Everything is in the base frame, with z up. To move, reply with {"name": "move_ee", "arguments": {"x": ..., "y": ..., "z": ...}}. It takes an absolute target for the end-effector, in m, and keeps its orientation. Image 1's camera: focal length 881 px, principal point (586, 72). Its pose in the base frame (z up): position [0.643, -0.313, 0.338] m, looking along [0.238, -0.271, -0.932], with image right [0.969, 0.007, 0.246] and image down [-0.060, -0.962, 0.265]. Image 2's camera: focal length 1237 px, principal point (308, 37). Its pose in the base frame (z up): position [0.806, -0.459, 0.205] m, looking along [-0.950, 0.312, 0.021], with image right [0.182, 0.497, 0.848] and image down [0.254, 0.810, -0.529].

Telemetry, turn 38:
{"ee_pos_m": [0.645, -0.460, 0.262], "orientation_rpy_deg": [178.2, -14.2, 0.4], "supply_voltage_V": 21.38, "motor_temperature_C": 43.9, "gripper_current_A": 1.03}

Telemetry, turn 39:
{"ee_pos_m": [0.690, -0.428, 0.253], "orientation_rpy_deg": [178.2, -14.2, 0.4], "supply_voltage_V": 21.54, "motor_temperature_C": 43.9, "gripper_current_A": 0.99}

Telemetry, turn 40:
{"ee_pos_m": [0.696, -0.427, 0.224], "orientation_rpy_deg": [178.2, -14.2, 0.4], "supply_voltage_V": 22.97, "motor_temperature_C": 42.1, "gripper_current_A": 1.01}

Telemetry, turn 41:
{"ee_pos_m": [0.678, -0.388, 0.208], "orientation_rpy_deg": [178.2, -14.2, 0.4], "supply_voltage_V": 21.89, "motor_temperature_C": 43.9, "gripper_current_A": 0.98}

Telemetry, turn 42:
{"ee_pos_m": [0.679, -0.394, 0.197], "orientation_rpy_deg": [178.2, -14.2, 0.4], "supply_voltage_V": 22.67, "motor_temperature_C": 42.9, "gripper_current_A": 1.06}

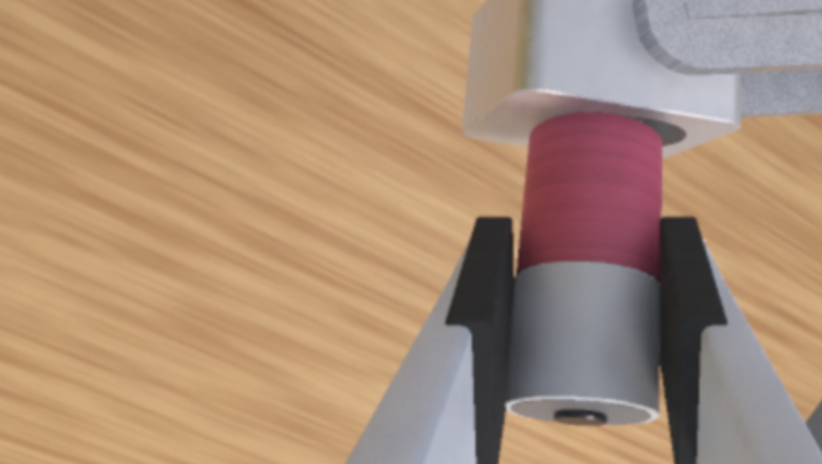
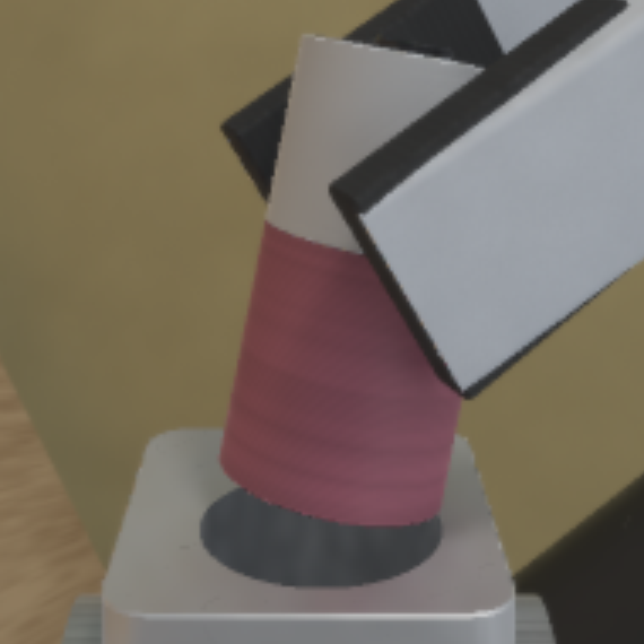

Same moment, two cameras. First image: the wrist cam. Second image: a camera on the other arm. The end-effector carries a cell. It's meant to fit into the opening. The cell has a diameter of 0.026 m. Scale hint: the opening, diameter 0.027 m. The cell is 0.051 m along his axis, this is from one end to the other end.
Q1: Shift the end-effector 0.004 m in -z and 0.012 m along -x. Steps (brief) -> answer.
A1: Now at [0.679, -0.394, 0.197]
Move by [-0.012, 0.000, -0.004]
x: 0.679 - 0.012 = 0.667
y: -0.394 + 0.000 = -0.394
z: 0.197 - 0.004 = 0.193
Answer: {"name": "move_ee", "arguments": {"x": 0.667, "y": -0.394, "z": 0.193}}
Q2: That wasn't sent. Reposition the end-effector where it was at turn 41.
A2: {"name": "move_ee", "arguments": {"x": 0.678, "y": -0.388, "z": 0.208}}
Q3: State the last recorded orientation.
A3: [178.2, -14.2, 0.4]
